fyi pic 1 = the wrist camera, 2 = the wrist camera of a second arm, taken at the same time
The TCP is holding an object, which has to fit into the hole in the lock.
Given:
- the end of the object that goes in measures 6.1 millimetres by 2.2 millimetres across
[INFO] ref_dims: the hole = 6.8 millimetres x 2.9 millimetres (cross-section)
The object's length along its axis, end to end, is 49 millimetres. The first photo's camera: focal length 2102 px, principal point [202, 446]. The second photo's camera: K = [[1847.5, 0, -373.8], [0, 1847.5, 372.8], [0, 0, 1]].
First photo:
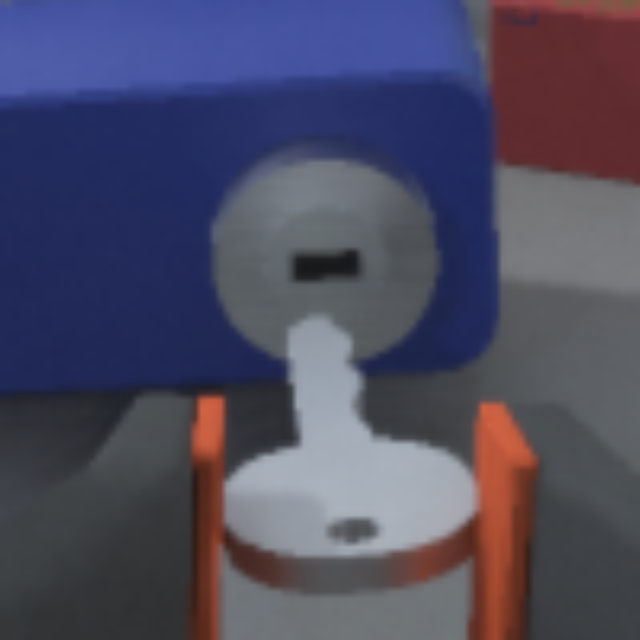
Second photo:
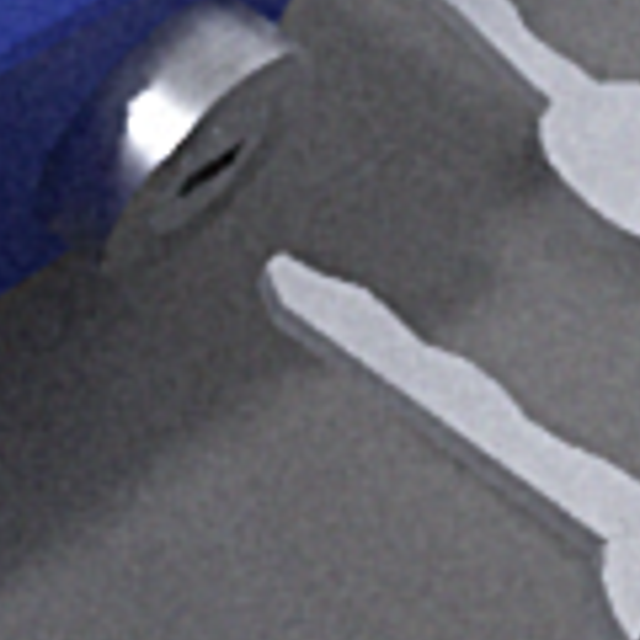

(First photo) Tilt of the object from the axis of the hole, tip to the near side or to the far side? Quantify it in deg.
Far side, 3.1°

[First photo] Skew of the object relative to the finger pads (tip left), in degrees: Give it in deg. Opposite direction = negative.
2.2

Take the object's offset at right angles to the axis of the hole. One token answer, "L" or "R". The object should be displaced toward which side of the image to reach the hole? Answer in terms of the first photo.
R

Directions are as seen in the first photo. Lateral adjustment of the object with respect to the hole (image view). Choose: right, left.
Right

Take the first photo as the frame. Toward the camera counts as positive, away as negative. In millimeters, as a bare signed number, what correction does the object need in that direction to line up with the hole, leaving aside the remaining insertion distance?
2.8

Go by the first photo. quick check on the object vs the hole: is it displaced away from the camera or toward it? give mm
away from the camera, 2.8 mm

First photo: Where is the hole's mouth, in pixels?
[325, 265]

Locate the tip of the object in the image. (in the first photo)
[318, 327]

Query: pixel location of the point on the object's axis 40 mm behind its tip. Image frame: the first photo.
[350, 520]

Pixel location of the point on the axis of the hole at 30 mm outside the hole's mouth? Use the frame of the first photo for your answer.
[333, 407]

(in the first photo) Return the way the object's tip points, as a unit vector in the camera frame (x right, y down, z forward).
[-0.01, -0.42, 0.91]

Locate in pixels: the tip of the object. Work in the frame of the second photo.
[269, 268]

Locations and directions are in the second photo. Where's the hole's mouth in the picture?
[208, 170]

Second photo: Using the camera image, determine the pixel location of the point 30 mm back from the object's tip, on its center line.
[633, 531]

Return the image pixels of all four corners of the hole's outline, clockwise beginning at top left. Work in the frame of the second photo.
[185, 176], [244, 138], [231, 165], [172, 202]

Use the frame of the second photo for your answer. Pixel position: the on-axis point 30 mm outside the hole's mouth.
[540, 443]

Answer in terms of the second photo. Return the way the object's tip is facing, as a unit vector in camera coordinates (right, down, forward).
[-0.66, -0.61, 0.44]

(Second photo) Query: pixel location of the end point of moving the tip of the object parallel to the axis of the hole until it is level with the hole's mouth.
[188, 200]

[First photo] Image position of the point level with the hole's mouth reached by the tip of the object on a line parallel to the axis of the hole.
[316, 292]
